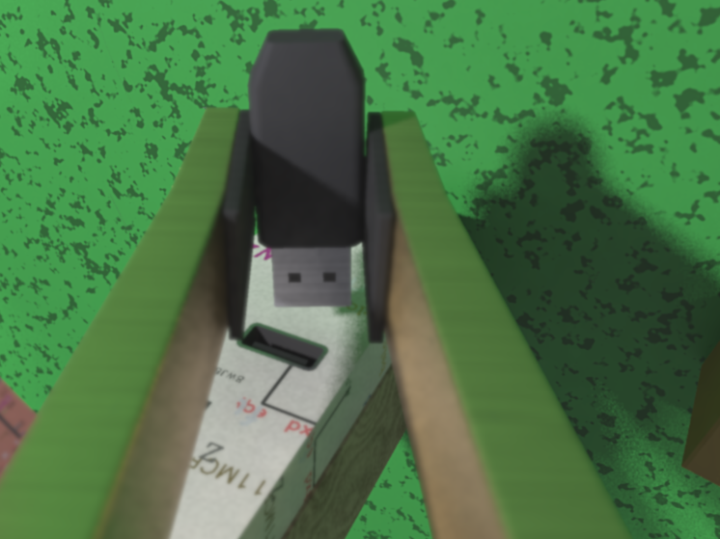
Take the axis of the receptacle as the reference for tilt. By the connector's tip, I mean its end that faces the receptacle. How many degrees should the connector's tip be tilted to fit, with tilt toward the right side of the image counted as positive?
-2.5°

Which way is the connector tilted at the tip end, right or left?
Right

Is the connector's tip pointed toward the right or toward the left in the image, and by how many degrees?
Toward the right, 2.5°

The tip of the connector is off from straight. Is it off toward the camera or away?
toward

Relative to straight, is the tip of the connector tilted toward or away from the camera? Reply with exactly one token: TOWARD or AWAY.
TOWARD

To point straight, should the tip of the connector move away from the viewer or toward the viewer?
away

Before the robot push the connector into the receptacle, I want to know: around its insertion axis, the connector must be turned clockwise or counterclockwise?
Clockwise

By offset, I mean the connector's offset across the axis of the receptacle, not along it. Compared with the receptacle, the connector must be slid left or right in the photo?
Left

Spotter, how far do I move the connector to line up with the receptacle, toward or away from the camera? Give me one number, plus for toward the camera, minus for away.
+3.1 mm

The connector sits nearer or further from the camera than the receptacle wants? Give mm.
Further, 3.1 mm.

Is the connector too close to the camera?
No.
